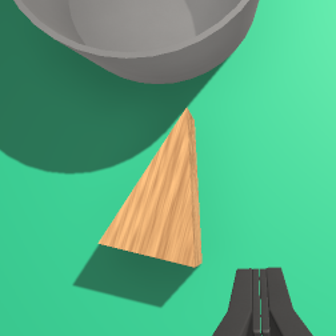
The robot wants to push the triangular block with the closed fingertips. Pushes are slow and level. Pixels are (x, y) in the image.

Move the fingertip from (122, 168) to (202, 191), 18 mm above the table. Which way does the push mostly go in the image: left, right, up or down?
right

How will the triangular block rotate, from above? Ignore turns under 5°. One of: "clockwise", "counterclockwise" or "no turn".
clockwise
